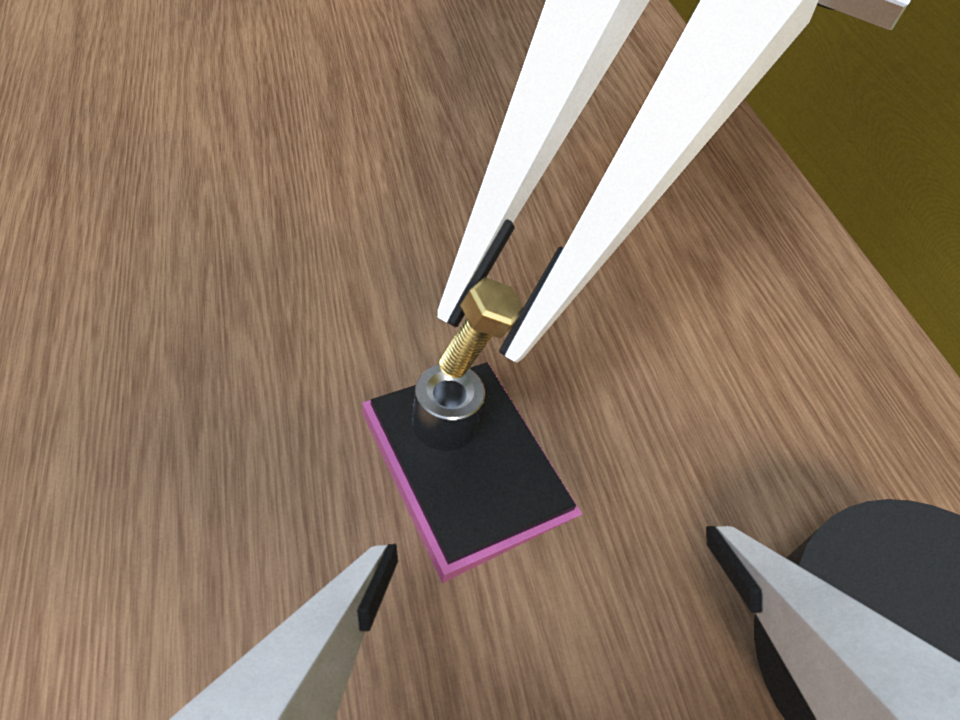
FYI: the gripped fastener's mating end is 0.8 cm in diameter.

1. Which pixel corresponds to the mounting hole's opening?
(450, 389)

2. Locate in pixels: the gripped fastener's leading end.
(451, 366)

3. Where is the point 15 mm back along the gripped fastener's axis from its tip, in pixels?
(475, 332)

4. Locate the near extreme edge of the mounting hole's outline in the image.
(448, 403)

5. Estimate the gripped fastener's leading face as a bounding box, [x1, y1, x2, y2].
[438, 355, 465, 379]

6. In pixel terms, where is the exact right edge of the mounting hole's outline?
(467, 392)

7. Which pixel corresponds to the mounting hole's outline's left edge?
(433, 386)

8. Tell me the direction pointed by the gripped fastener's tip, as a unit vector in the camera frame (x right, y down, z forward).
[-0.42, 0.57, 0.70]

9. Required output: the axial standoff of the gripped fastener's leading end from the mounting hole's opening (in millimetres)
9.6

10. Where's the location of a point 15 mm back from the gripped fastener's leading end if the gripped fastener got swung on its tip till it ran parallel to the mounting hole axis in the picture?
(458, 329)

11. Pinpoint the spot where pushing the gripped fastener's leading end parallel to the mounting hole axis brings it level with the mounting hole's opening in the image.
(448, 388)

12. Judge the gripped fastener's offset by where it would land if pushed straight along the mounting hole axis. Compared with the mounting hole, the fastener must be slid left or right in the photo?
Right

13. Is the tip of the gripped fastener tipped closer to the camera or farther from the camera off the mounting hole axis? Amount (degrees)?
2 degrees closer

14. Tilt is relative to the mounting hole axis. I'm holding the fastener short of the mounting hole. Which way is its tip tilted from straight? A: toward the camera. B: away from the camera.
A

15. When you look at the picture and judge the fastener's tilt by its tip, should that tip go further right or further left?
The tip should go further right.

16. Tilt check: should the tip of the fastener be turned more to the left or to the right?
right
